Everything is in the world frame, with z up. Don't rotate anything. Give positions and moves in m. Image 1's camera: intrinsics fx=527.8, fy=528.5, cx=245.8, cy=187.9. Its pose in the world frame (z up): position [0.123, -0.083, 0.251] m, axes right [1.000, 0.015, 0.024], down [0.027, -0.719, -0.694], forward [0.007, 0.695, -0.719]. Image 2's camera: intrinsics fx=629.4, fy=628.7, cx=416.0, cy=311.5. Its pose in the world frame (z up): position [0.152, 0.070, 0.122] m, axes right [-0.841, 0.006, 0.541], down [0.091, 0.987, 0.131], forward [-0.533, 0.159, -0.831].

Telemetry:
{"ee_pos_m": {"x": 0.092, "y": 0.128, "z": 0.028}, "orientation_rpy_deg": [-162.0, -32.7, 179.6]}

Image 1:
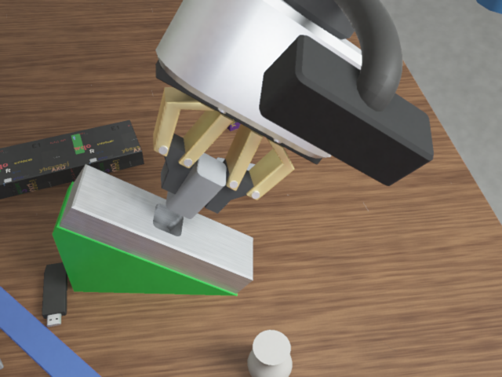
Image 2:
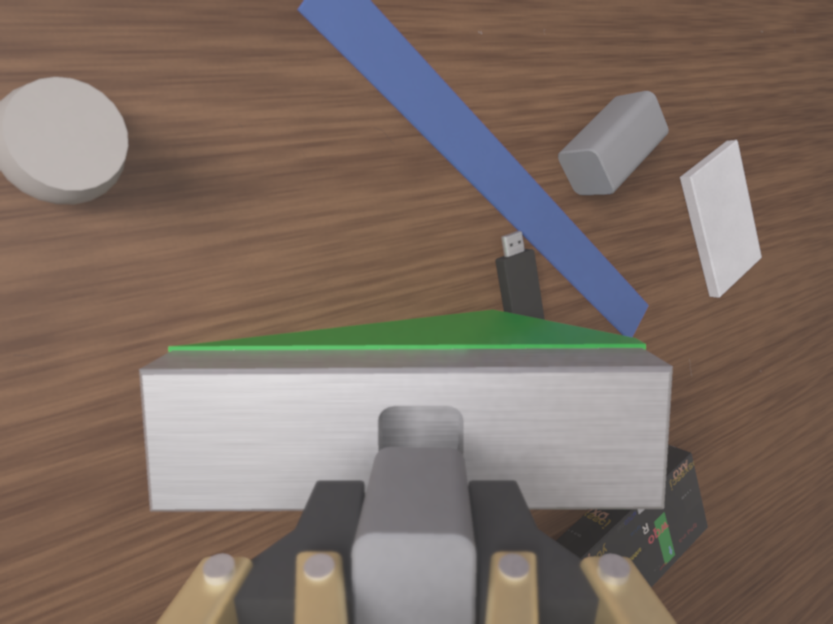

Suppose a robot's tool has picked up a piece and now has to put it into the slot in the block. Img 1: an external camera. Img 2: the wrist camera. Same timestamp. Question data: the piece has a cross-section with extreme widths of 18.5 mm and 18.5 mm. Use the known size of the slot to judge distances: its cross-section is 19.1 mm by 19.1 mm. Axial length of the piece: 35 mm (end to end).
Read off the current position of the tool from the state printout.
{"x": 0.092, "y": 0.128, "z": 0.028}

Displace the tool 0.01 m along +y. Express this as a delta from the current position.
{"x": 0.000, "y": 0.010, "z": 0.000}

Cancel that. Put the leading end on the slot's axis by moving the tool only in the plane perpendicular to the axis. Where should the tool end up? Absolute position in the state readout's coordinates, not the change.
{"x": 0.092, "y": 0.124, "z": 0.028}
